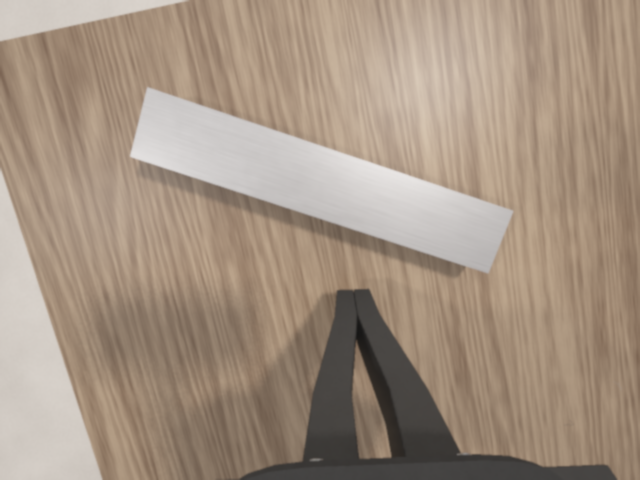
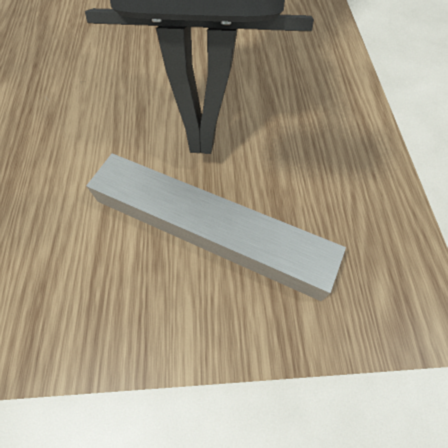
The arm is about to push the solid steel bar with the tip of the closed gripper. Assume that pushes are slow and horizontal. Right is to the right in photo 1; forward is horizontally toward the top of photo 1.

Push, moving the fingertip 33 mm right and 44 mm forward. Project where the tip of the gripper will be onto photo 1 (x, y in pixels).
(428, 206)

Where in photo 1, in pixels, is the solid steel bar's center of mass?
(324, 184)

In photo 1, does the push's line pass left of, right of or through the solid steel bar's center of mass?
Right of it

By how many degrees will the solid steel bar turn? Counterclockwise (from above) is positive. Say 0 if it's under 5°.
18

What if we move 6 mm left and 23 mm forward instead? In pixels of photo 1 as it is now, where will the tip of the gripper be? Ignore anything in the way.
(339, 253)
